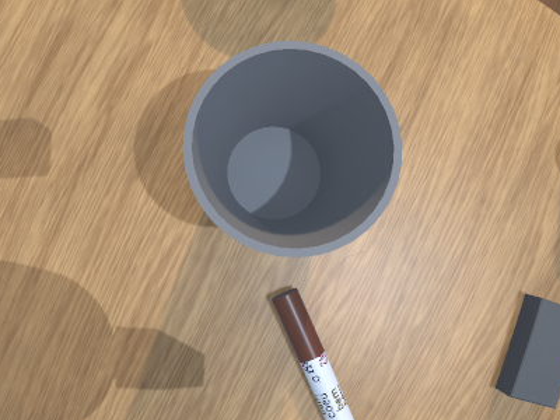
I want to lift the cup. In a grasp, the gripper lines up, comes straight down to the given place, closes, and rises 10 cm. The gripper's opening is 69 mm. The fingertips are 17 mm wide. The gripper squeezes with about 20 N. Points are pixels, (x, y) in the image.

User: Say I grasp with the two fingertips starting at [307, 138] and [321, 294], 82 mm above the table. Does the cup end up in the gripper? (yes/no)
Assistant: yes
